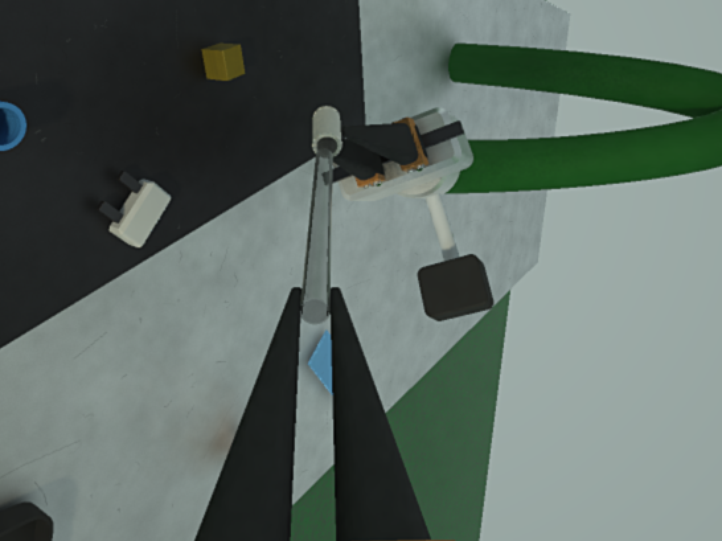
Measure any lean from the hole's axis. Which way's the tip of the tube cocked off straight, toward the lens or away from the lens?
Away
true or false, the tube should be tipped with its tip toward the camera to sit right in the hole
true
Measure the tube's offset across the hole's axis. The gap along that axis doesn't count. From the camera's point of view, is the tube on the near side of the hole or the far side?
The far side.
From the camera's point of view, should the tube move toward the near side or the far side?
Toward the near side.
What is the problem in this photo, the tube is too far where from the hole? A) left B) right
A
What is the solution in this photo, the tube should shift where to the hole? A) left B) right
B
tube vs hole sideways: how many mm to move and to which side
1.6 mm, right
